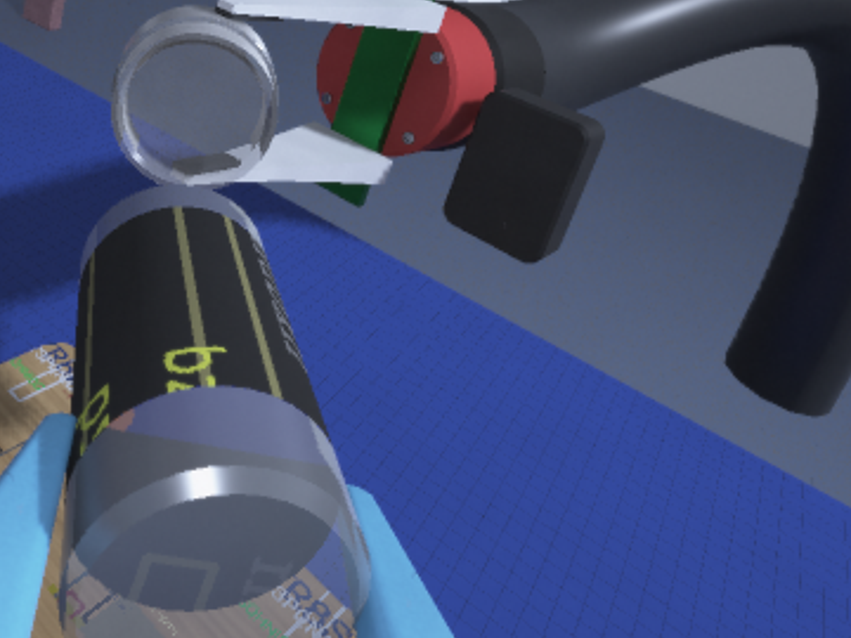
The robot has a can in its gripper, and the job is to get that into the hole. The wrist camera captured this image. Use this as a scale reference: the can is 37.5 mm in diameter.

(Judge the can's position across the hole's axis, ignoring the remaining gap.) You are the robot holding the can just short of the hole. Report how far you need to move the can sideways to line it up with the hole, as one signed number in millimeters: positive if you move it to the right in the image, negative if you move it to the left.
+3.2 mm
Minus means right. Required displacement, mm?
-3.2 mm
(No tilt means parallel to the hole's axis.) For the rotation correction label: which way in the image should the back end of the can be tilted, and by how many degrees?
Left, 6°
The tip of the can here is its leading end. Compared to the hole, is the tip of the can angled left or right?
Left.
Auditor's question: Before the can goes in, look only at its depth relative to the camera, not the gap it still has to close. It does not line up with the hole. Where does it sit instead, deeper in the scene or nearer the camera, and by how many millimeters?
Deeper in the scene, 10.5 mm
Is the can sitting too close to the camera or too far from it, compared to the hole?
Too far
